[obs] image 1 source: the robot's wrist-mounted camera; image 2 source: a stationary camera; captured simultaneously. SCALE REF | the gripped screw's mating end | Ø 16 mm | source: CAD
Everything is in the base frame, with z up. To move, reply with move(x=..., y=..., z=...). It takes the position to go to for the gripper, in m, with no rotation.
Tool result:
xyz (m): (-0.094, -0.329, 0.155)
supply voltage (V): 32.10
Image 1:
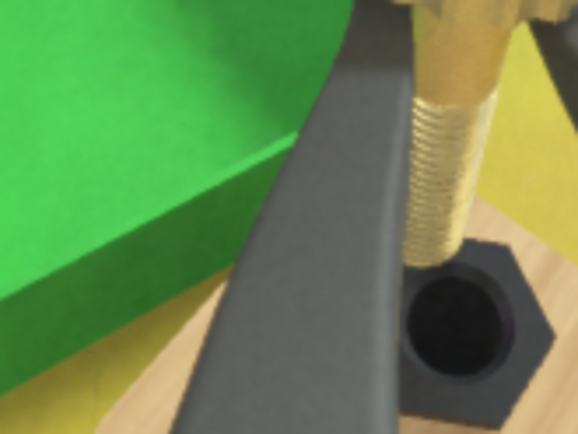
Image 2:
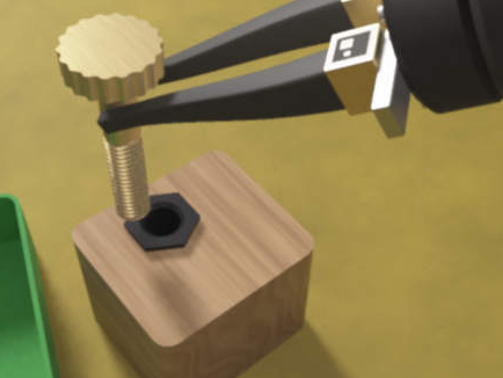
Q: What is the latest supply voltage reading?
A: 32.10 V
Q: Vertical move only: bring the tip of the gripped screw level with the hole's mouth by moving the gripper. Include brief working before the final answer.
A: Now at (-0.094, -0.329, 0.155)
Move by (0.000, 0.000, -0.014)
x: -0.094 + 0.000 = -0.094
y: -0.329 + 0.000 = -0.329
z: 0.155 - 0.014 = 0.141
Final answer: move(x=-0.094, y=-0.329, z=0.141)
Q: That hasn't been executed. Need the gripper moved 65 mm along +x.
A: move(x=-0.029, y=-0.329, z=0.155)
